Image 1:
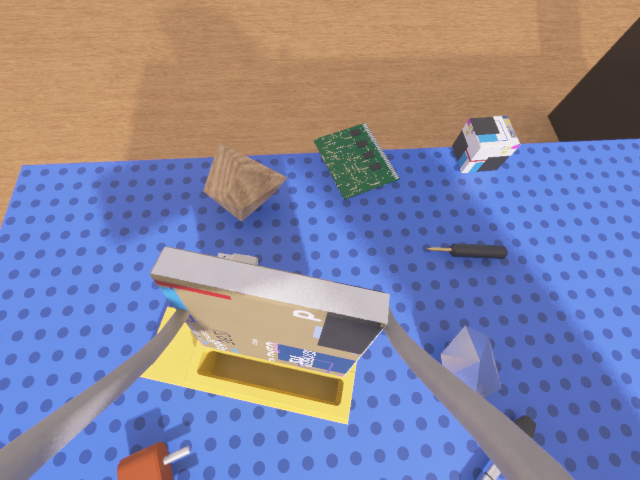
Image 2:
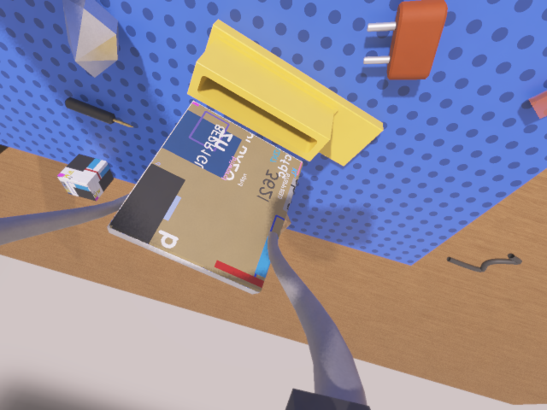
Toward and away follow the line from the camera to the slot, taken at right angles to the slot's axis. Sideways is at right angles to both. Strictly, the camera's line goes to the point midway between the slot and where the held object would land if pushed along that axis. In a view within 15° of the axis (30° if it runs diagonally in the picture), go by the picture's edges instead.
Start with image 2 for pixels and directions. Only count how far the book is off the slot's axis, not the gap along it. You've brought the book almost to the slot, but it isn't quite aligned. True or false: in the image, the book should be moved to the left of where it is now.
False
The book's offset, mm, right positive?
-1.1 mm
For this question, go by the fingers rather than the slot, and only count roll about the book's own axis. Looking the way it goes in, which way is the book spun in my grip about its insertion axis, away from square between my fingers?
Clockwise
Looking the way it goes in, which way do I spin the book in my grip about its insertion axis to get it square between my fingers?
Counterclockwise
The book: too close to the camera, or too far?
Too far
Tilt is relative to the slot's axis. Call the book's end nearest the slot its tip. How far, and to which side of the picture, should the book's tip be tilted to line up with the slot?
2° to the left
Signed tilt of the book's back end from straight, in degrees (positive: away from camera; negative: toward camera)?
+10°
